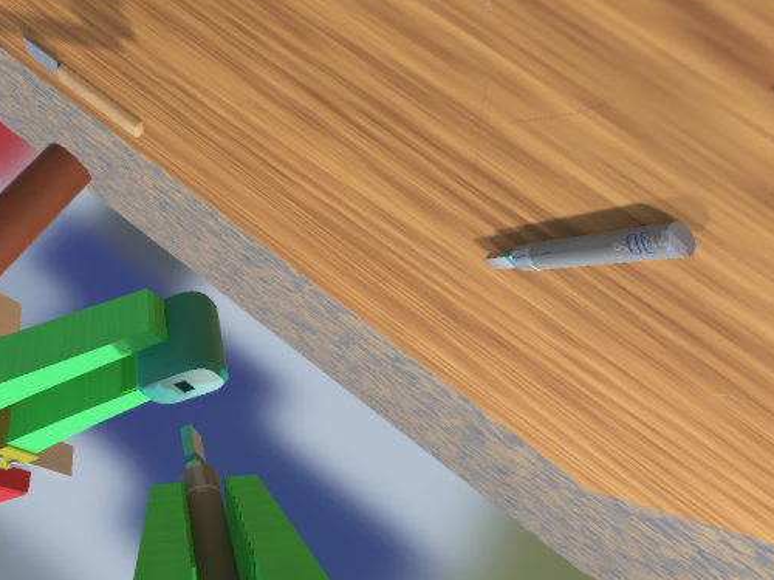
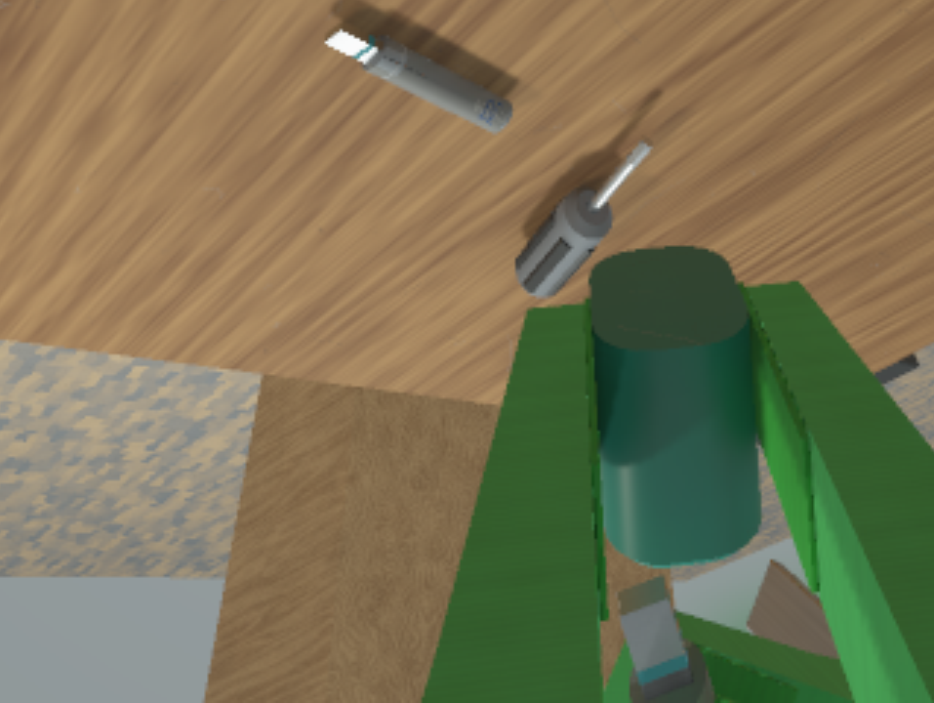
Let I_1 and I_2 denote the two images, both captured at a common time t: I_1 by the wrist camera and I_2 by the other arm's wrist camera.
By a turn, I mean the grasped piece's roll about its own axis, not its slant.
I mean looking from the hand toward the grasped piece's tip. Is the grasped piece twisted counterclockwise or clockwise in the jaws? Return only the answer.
counterclockwise
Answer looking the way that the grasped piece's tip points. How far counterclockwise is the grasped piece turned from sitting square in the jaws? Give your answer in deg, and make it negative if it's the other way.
28
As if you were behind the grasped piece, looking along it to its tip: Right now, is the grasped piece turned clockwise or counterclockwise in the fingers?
counterclockwise
